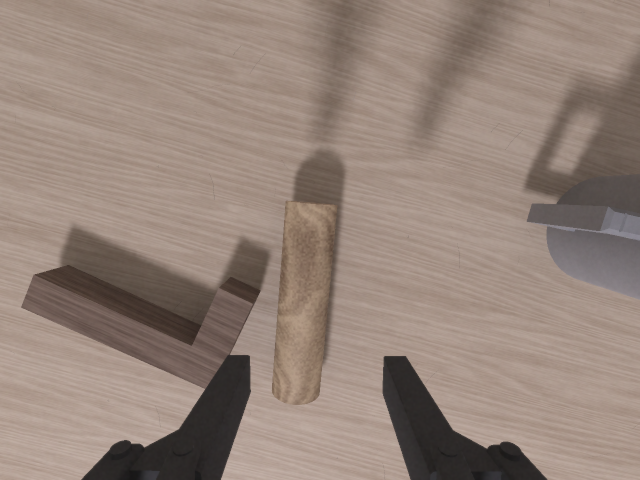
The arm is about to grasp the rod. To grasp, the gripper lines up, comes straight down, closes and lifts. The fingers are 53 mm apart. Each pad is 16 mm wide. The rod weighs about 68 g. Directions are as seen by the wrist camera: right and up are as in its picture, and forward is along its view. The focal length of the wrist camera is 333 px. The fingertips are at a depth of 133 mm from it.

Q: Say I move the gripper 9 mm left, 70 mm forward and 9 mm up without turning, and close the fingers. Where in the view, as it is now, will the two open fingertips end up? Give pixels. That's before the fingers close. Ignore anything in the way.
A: (259, 313) and (346, 313)

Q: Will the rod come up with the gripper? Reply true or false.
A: false
